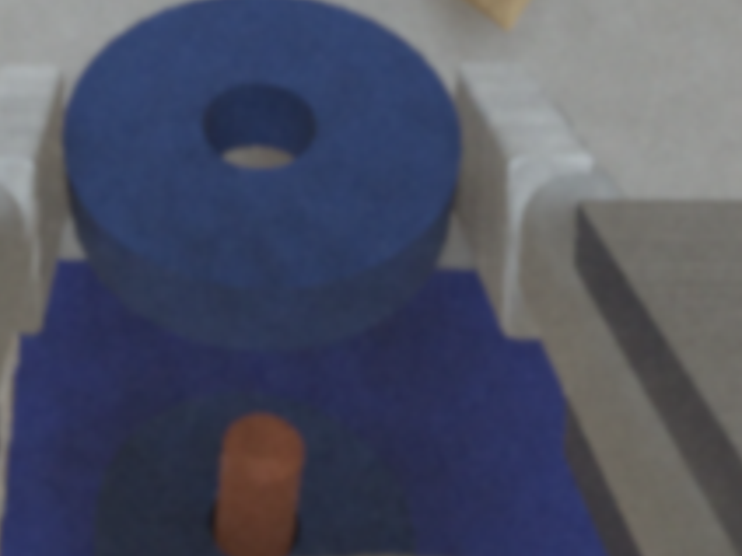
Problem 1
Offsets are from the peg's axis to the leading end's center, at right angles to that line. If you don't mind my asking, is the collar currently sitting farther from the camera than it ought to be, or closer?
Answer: farther
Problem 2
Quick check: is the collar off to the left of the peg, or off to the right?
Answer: It's off to the left.
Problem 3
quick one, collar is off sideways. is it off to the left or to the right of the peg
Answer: to the left
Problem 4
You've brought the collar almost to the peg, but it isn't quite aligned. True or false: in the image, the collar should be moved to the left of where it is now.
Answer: False
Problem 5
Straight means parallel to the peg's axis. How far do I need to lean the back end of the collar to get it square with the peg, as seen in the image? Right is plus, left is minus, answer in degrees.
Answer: 3°
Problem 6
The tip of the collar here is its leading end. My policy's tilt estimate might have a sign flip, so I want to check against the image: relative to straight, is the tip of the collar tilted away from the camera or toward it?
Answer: The tip is tilted away from the camera.
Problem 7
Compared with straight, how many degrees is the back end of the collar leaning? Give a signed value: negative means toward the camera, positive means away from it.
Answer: -7°
